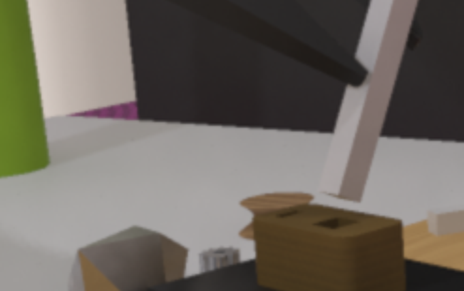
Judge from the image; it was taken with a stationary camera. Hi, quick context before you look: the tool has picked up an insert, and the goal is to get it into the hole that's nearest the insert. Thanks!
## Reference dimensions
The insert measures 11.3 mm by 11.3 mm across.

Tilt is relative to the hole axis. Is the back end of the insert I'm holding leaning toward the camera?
No.
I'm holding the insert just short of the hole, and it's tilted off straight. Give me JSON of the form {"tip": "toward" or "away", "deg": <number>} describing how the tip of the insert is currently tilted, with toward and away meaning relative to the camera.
{"tip": "toward", "deg": 16}
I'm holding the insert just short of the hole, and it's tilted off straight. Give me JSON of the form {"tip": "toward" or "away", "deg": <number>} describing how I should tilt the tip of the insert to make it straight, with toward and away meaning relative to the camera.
{"tip": "away", "deg": 16}
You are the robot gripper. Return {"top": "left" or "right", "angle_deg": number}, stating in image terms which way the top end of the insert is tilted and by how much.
{"top": "right", "angle_deg": 20}
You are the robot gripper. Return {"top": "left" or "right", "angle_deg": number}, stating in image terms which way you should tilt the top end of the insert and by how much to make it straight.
{"top": "left", "angle_deg": 20}
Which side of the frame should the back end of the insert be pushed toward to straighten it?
Left
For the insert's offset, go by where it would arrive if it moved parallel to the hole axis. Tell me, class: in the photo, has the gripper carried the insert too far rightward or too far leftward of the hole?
It has carried it too far rightward.
